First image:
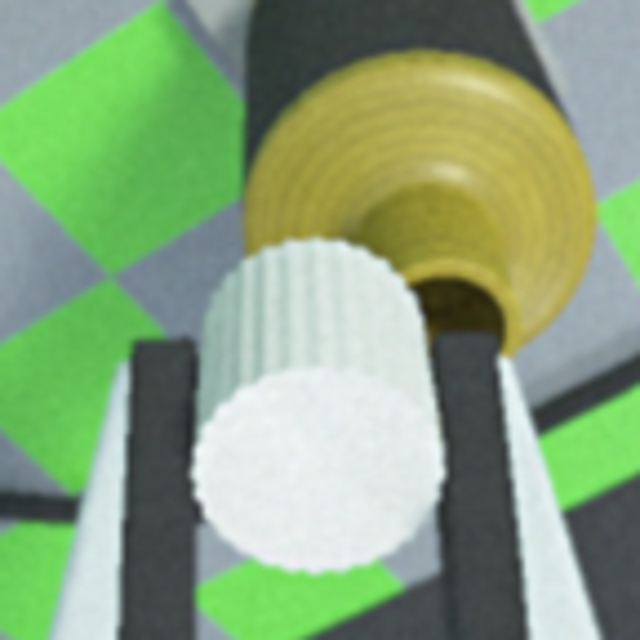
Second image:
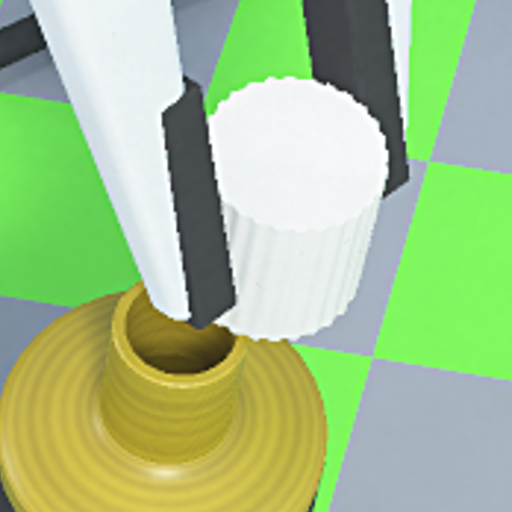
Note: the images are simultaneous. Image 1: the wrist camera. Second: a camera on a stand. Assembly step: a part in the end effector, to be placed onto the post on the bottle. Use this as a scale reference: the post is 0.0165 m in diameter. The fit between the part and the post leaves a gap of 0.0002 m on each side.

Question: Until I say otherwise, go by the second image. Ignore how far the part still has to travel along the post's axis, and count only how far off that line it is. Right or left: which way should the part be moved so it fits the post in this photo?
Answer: left
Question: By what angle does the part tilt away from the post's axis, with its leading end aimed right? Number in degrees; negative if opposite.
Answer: -1
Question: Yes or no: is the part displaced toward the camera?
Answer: No
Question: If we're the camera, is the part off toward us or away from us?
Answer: away from us
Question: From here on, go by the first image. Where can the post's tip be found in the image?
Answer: [441, 333]
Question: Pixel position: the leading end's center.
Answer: [312, 337]
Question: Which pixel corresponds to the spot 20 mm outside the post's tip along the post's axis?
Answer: [463, 448]
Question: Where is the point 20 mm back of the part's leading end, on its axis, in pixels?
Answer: [317, 453]
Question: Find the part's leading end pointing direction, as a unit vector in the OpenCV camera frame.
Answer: [0.03, -0.57, 0.82]
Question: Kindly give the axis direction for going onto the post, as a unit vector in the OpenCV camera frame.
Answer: [0.02, -0.58, 0.81]
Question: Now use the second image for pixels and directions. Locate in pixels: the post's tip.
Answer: [181, 326]
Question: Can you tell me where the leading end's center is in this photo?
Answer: [270, 263]
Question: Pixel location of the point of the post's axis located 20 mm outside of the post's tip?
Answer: [198, 232]
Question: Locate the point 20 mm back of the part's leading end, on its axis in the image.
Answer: [292, 168]
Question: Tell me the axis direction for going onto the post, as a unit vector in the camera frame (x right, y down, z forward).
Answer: [-0.20, 0.67, 0.72]
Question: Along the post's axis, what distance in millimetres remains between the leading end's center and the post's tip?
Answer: 2 mm
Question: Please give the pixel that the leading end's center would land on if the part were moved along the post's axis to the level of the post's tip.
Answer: [268, 272]
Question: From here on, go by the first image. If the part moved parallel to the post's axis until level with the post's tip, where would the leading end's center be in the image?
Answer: [312, 327]
